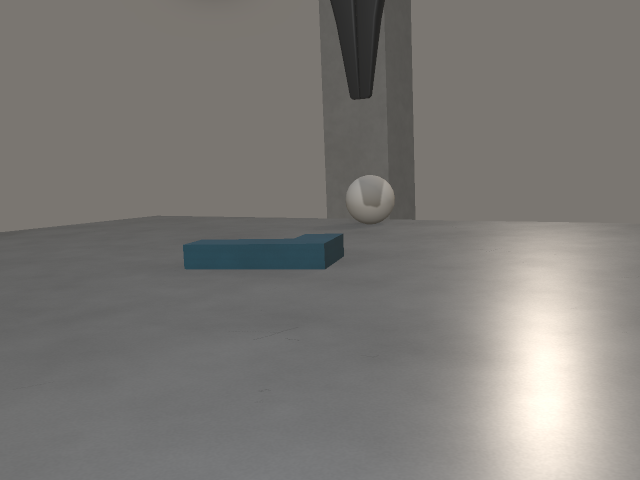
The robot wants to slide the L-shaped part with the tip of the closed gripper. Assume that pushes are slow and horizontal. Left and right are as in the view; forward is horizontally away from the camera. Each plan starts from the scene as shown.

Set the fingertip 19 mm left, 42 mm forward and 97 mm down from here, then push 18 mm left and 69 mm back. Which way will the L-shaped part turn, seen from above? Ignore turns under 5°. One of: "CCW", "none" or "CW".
CW

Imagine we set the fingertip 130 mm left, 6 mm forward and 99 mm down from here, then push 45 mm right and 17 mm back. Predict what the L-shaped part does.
It slides along with almost no turn.

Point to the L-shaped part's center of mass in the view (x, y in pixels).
[273, 252]
